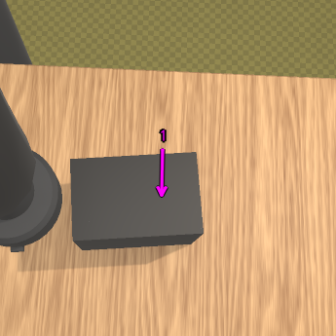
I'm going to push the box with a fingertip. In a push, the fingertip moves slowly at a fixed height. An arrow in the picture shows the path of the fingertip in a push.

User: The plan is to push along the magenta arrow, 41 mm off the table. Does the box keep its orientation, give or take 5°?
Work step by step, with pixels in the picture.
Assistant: The push goes from (162, 149) to (161, 195).
In the picture, it goes mostly down.
The center of mass is at (135, 204).
The push's line passes right of the center of mass.
Pushing down, right of the center of mass, turns it clockwise.
Answer: No
